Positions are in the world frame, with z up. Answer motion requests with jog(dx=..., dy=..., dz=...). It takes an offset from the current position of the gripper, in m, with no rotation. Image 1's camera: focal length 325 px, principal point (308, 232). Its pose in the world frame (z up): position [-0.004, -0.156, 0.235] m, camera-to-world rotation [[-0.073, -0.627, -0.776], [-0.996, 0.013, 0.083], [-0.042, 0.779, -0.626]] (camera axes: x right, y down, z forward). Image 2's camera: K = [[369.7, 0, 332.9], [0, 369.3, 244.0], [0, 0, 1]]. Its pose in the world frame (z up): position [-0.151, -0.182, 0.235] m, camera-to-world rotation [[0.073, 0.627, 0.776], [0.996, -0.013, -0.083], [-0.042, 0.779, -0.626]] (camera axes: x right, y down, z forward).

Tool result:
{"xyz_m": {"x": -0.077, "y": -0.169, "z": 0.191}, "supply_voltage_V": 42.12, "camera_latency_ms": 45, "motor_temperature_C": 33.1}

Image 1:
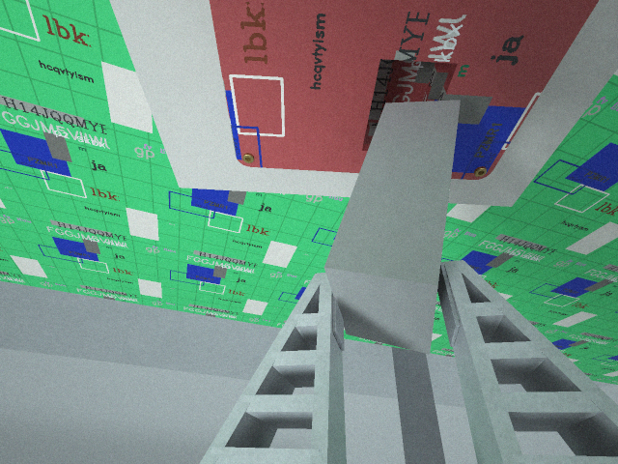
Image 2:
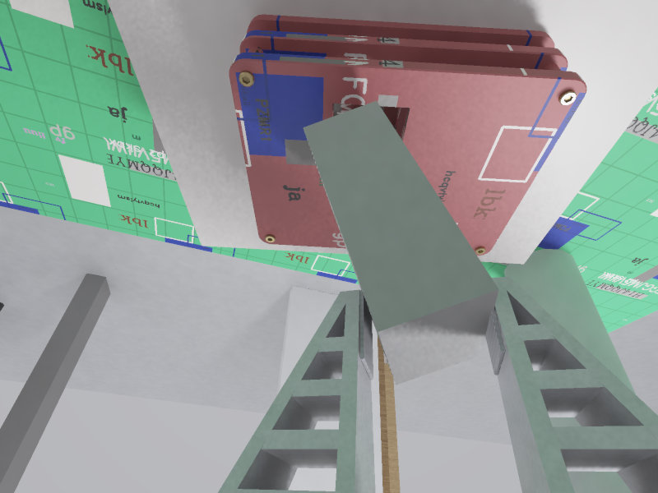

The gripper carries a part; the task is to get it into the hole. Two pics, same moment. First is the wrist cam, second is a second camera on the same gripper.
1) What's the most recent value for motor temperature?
33.1 C
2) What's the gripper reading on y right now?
-0.169 m
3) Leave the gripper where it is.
jog(dx=0.000, dy=0.000, dz=0.000)
